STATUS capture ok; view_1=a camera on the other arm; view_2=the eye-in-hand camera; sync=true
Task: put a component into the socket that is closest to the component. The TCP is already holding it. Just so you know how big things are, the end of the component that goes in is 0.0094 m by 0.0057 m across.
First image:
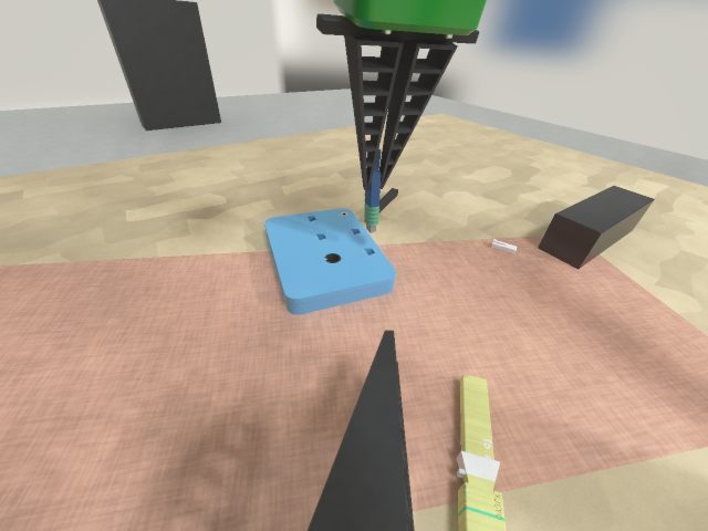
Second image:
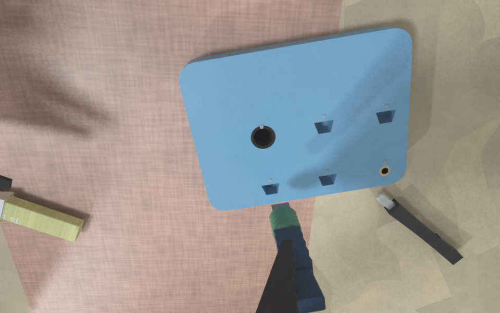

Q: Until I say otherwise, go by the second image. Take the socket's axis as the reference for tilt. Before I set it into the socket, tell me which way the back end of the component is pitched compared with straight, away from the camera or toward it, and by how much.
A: Toward the camera by 3°
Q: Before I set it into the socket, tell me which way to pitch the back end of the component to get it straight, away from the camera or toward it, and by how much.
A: Away from the camera by 3°
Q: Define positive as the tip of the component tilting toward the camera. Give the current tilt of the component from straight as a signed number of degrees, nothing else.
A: -3
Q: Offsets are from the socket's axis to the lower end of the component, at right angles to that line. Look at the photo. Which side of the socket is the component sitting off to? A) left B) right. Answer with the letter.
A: B
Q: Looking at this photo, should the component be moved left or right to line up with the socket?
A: It should be moved left.
